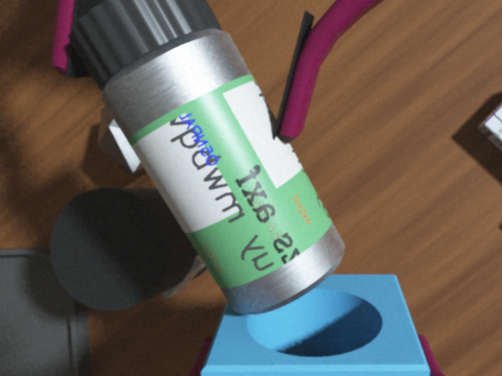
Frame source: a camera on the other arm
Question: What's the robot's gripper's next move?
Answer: Swing the held jar's rear end 28 degrees to the right and 4 degrees nearer to the camera, pivoting on its leading end. Move the held jar 5.7 mm to the right and 6.6 mm nearer to the camera. Then push it straight in.
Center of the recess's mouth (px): (314, 318)
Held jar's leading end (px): (292, 280)
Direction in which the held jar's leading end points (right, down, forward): [0.47, 0.86, 0.22]
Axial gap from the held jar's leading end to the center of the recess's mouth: 7.5 mm
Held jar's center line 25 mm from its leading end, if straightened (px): (291, 186)
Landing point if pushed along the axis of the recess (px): (292, 306)
